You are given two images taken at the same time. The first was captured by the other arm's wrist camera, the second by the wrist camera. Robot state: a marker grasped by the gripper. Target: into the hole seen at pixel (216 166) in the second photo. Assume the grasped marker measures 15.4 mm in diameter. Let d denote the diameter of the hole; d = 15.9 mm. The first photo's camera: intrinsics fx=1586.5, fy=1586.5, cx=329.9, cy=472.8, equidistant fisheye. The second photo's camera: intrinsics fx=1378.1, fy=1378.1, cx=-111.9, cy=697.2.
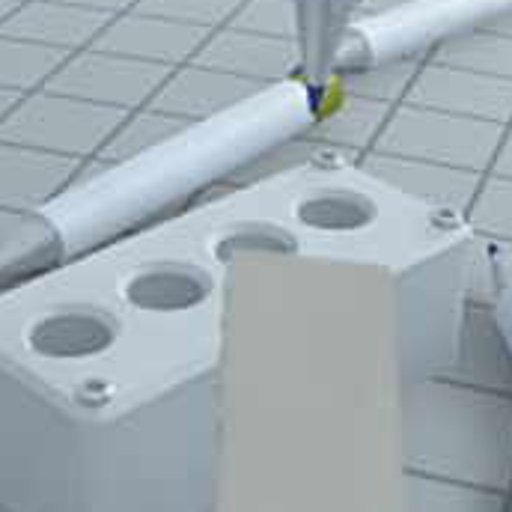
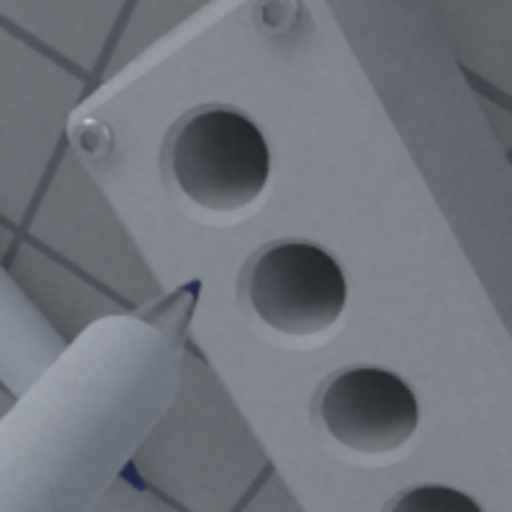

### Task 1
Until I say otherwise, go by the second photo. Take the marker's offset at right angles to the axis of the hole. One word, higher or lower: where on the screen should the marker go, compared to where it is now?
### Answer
higher
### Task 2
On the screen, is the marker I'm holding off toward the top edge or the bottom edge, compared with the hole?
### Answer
bottom
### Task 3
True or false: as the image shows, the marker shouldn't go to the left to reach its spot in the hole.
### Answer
False
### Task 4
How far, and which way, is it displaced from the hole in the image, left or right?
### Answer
7.7 mm right
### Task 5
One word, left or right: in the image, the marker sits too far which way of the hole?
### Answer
right
